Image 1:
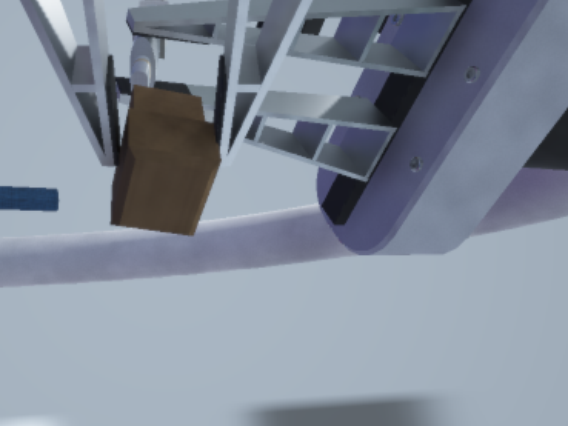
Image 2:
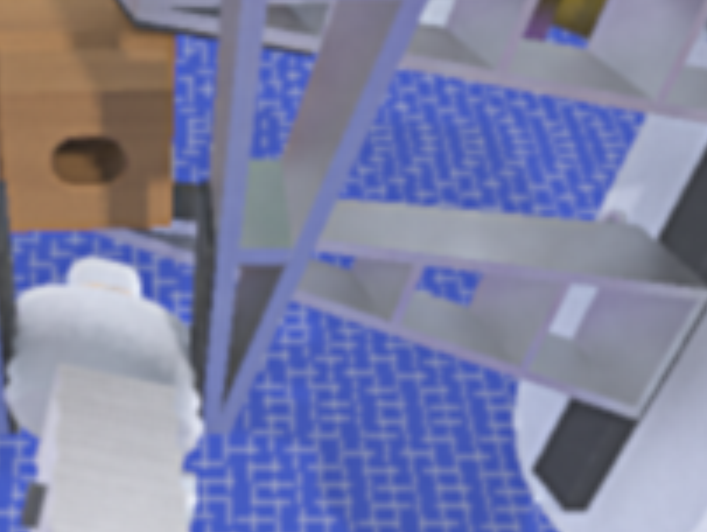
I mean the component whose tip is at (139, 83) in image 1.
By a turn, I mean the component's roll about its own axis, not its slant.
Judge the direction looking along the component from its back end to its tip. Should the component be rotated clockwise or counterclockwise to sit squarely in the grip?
Counterclockwise
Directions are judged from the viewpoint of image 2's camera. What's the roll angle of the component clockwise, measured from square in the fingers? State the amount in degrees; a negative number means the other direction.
13
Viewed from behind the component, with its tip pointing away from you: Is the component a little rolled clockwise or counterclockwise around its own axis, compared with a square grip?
Clockwise
